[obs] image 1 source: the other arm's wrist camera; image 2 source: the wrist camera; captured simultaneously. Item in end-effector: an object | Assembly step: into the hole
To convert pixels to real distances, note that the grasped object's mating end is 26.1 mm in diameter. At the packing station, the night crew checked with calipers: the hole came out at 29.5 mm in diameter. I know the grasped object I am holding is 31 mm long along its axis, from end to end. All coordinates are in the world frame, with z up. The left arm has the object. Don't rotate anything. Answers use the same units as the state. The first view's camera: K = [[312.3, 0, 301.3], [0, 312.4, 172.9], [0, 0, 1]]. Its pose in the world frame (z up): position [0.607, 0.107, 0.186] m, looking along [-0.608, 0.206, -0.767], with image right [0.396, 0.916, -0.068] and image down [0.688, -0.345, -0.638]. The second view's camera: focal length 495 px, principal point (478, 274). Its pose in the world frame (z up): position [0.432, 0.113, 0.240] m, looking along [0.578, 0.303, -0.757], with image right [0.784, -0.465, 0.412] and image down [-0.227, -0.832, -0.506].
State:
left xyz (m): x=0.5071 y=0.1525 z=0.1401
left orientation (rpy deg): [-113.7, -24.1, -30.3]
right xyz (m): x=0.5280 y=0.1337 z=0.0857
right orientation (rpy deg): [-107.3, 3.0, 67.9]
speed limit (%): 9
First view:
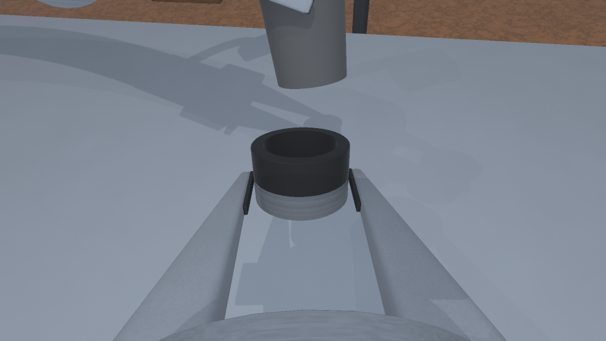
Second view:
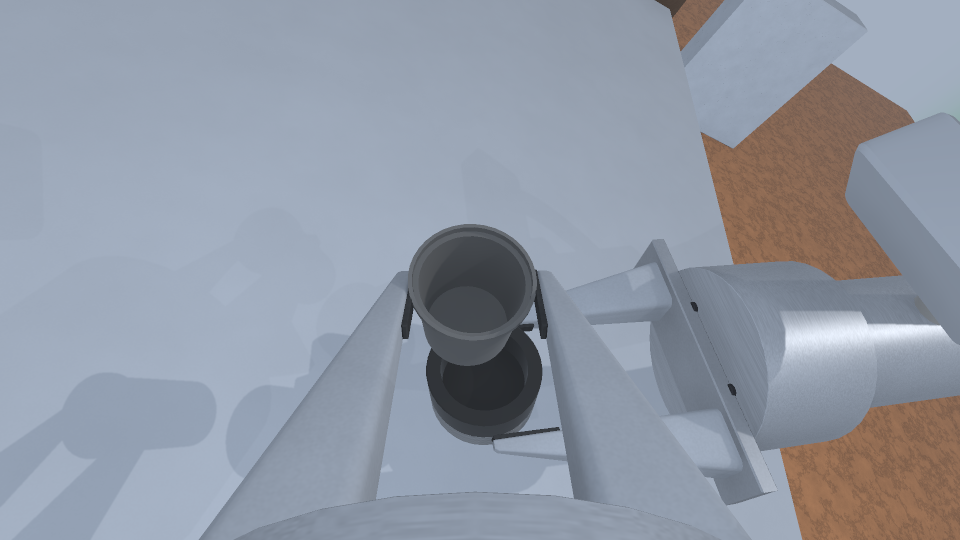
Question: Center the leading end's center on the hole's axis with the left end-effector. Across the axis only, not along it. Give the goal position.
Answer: x=0.5094 y=0.1462 z=0.1423
